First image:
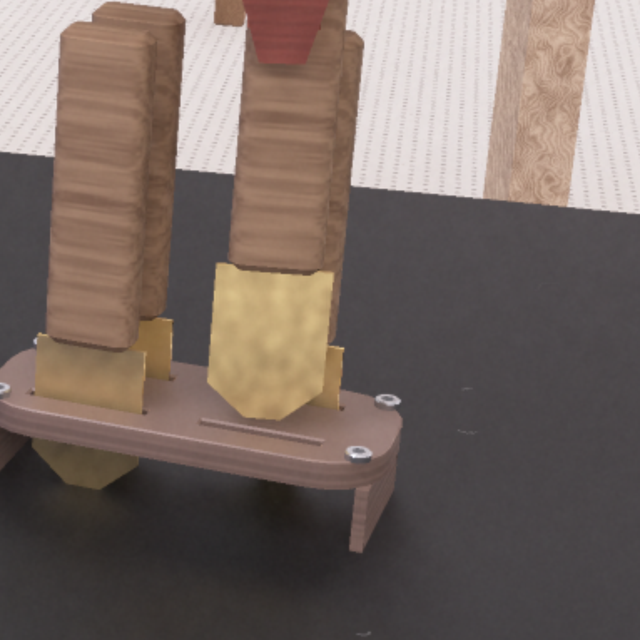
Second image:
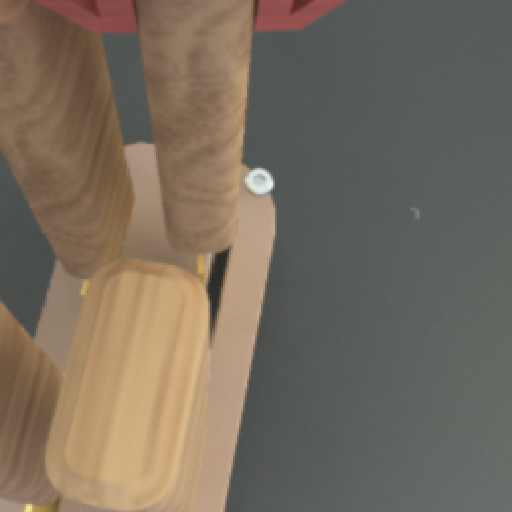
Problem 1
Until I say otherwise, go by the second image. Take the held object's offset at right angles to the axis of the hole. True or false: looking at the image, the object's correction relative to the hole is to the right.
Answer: True
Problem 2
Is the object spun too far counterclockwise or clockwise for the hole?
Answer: Counterclockwise
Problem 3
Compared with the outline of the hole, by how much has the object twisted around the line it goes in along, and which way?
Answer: Anticlockwise, 13.1°.
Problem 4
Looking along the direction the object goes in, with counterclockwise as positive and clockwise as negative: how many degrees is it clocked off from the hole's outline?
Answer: 13.1°
